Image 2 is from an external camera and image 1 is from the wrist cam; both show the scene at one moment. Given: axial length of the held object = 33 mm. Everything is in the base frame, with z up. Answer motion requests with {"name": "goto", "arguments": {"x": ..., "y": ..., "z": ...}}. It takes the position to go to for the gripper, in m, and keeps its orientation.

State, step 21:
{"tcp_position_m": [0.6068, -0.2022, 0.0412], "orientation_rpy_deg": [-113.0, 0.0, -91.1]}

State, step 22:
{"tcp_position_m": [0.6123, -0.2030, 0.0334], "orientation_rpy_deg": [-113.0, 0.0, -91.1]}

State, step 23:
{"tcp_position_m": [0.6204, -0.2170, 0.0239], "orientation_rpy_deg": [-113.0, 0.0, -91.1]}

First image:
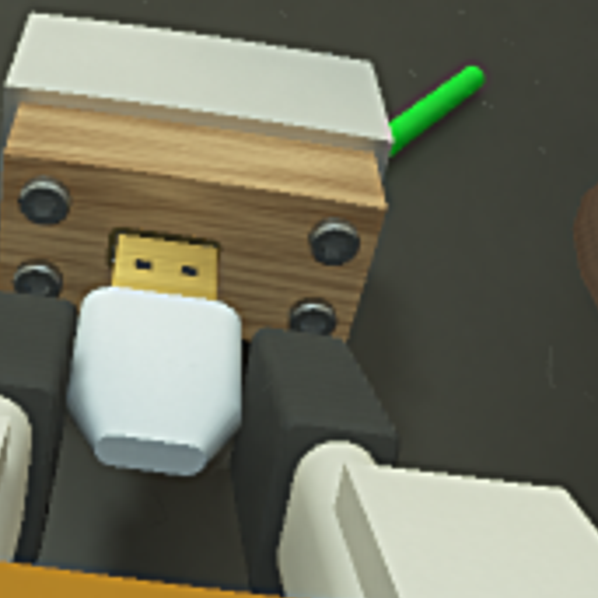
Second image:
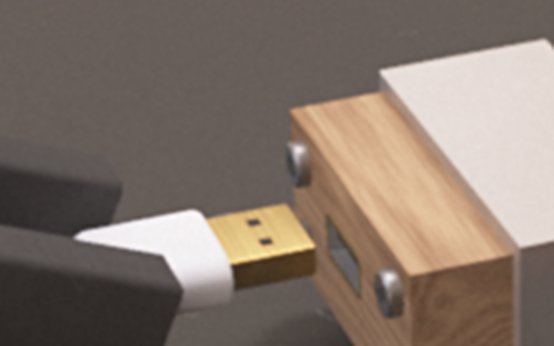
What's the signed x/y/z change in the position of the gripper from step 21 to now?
[0.0136, -0.0148, -0.0173]
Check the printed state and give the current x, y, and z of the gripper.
[0.6204, -0.2170, 0.0239]
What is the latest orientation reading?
[-113.0, 0.0, -91.1]
